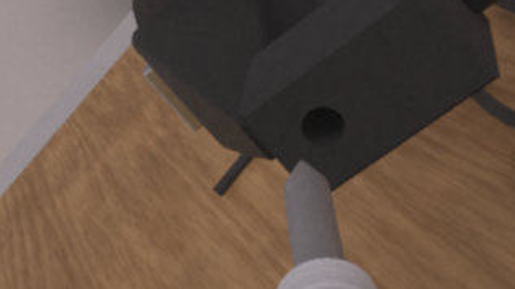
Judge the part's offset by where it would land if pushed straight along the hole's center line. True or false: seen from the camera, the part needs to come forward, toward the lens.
False

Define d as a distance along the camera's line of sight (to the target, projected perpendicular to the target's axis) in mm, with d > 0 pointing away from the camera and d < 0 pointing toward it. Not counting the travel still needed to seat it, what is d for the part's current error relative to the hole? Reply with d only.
-4.9

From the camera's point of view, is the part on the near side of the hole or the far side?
The near side.

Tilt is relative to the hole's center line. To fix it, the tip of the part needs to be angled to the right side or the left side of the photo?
It needs to be angled to the right side.

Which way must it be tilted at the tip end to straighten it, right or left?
right

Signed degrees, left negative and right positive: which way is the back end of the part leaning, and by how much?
+7°

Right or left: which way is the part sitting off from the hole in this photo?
left

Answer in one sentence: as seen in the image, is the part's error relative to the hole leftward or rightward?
Its error is leftward.
